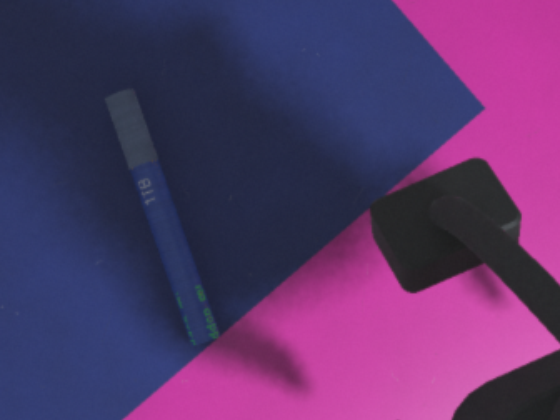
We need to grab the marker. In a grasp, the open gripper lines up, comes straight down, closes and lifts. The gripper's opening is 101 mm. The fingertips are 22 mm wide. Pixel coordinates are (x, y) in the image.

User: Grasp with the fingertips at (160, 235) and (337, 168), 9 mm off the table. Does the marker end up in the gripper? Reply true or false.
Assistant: false
